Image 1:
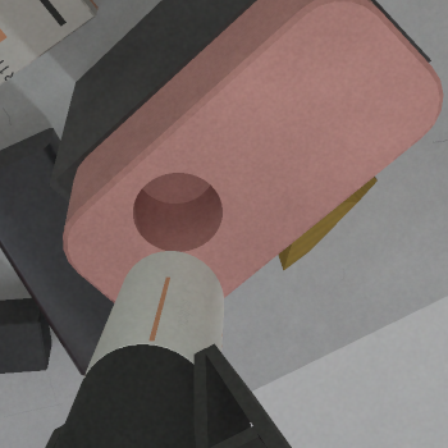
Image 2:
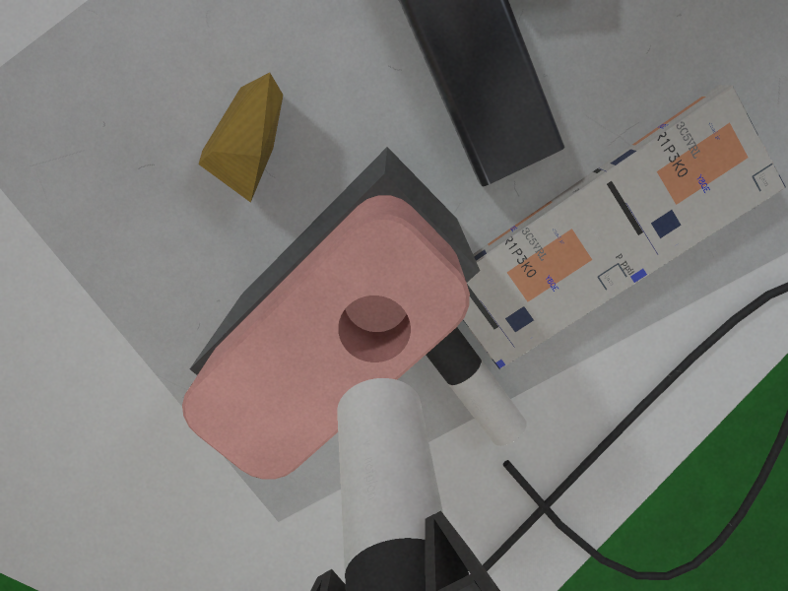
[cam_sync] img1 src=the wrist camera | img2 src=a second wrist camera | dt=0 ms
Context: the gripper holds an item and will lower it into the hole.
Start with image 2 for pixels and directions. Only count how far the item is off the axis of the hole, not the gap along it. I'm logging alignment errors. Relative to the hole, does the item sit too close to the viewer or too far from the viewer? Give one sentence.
It sits too far from the viewer.

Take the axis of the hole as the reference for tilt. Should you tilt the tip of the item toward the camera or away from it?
away

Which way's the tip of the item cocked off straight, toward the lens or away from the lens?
Toward

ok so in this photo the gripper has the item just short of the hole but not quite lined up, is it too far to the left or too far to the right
too far to the right

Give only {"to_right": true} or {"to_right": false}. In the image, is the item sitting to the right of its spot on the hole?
{"to_right": true}

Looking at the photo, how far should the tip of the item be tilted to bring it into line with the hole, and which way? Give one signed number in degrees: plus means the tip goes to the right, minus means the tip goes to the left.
7°
